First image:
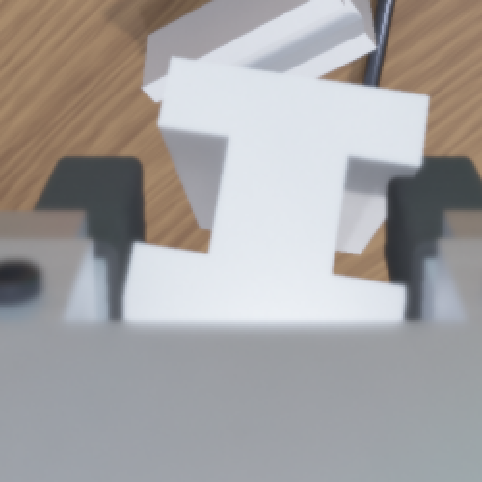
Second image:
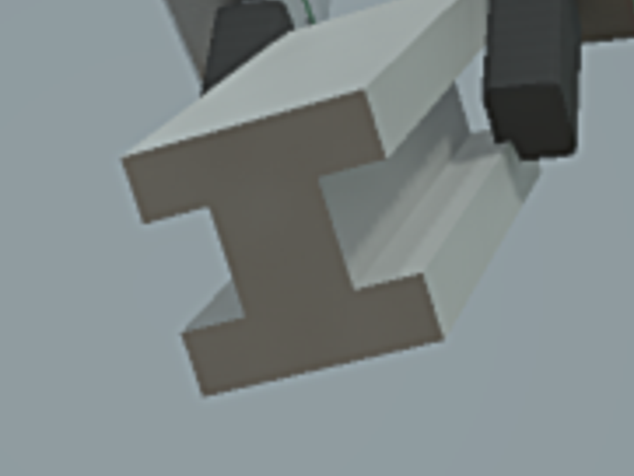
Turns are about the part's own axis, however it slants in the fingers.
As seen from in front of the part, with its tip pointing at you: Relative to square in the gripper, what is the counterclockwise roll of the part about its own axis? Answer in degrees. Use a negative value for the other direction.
9.2
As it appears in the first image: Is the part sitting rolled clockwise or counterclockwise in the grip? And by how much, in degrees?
clockwise, 9.2°
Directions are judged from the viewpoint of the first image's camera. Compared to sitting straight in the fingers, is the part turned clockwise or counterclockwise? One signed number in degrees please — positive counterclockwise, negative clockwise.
-9.2
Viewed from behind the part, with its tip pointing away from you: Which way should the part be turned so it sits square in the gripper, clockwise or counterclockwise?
counterclockwise
